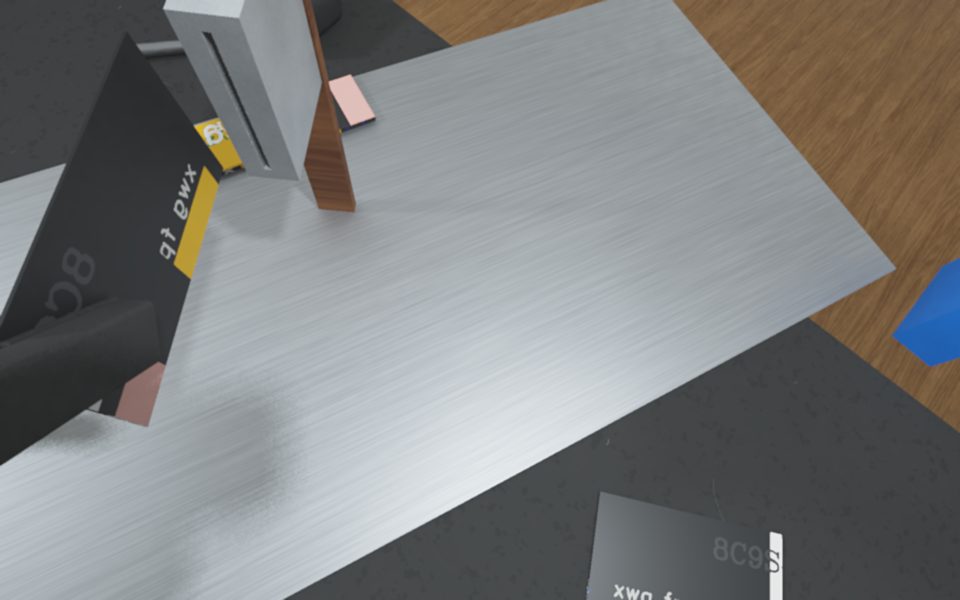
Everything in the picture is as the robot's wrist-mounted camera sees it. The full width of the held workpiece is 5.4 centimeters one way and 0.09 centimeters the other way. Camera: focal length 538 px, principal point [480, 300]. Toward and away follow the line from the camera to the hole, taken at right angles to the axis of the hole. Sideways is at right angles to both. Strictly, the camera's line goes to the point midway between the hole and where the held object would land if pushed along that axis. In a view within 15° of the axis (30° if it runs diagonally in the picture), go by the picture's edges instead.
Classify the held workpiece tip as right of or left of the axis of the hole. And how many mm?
left, 14.5 mm
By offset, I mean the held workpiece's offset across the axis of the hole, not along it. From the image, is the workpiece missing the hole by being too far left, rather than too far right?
Yes
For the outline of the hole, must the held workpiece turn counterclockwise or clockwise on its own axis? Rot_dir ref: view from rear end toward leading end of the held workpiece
clockwise
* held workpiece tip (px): [181, 109]
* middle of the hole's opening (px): [241, 111]
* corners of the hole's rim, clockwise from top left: [201, 32], [210, 33], [270, 169], [264, 168]
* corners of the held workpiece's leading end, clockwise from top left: [126, 35], [130, 35], [222, 164], [219, 164]
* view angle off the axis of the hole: 53°
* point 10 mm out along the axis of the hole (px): [233, 139]
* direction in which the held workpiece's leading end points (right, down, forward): [0.06, -0.92, 0.39]
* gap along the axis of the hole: 1.9 mm
